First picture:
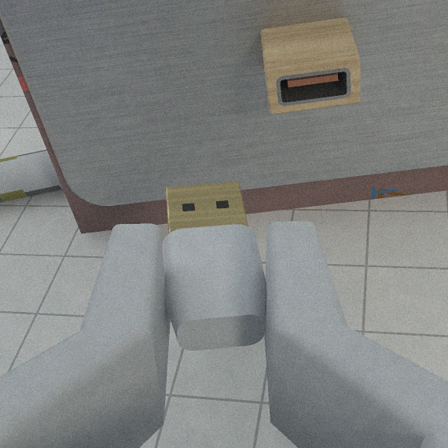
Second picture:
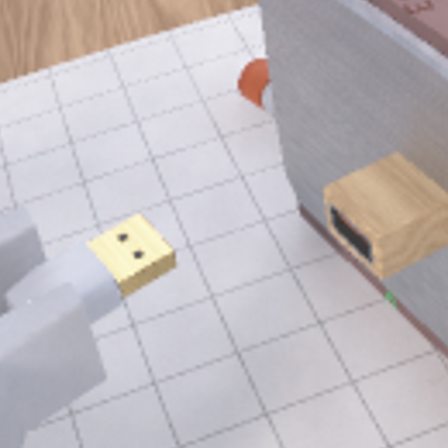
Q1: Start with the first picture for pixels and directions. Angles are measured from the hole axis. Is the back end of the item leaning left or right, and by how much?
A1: Right, 5.5°
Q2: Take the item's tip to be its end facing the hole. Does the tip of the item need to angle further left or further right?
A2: Further right
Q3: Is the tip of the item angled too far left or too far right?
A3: Too far left
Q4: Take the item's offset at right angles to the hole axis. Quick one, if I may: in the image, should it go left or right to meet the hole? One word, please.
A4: right
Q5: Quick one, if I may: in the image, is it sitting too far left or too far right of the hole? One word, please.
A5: left
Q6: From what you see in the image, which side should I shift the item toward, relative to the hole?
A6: The right
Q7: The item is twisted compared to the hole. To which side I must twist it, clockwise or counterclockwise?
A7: Counterclockwise
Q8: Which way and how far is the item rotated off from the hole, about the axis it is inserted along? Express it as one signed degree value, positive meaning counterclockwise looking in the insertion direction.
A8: -7.8°
